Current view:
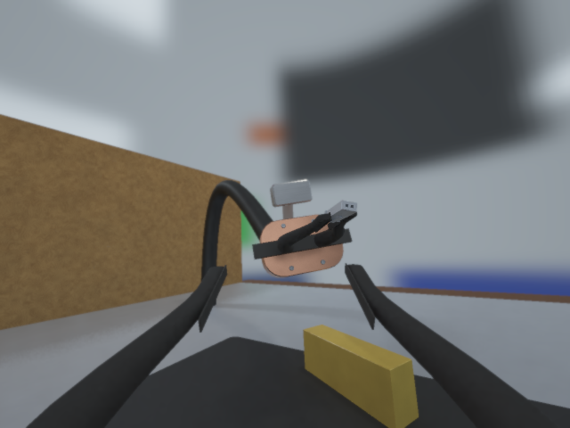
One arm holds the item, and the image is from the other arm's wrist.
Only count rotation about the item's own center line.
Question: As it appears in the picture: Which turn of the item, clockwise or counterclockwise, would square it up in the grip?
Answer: counterclockwise

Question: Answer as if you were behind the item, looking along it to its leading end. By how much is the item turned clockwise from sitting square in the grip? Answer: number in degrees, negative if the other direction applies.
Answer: -17.8

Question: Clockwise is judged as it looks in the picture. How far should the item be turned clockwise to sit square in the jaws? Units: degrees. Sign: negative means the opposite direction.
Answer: -17.8
